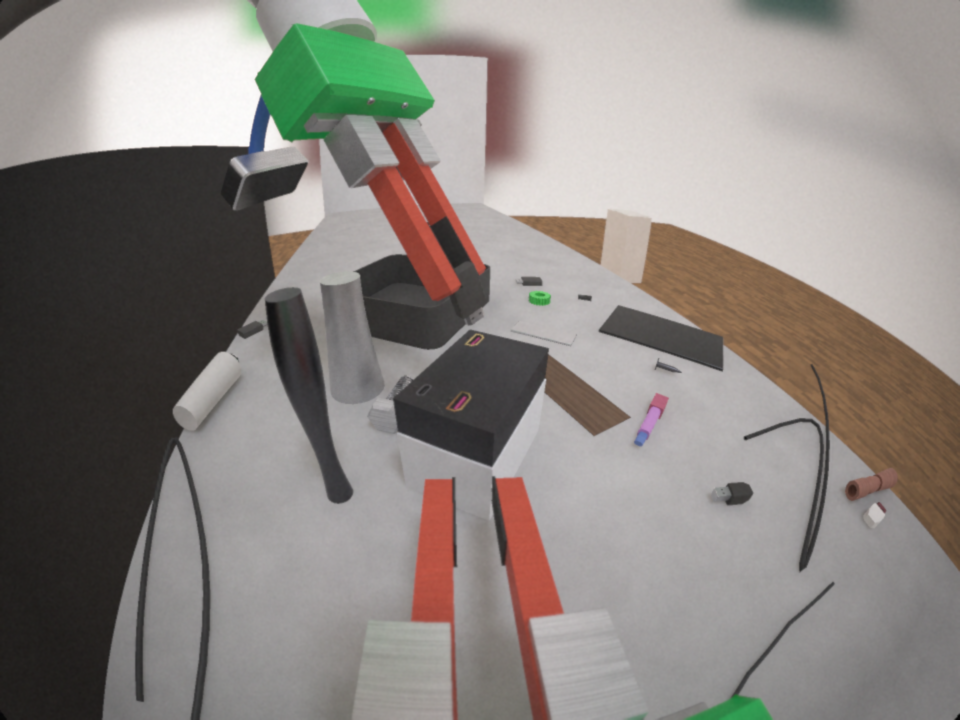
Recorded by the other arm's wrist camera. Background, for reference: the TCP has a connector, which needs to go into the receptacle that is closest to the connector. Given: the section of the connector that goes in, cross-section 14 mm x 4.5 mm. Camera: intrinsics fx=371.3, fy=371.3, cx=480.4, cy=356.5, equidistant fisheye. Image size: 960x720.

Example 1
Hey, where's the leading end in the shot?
[476, 319]

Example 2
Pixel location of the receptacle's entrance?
[475, 340]

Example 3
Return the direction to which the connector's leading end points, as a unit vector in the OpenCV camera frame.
[0.28, 0.72, 0.64]

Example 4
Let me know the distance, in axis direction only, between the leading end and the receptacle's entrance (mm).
12.6

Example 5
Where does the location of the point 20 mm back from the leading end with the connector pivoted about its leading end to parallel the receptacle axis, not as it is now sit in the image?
[476, 291]

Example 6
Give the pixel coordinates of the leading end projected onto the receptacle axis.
[475, 322]

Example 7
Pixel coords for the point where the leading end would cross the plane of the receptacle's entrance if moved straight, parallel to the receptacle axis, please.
[476, 336]

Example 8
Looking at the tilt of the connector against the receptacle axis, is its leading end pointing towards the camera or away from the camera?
Away

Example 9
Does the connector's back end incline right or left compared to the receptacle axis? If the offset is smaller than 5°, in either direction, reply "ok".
Left

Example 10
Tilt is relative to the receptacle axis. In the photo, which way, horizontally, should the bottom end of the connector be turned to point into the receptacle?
Left

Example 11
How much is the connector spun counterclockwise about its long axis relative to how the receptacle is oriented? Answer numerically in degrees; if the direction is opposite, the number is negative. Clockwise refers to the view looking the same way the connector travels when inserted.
-27

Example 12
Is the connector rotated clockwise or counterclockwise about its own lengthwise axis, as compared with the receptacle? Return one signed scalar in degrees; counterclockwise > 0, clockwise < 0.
-27

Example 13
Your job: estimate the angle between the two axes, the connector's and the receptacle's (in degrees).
20
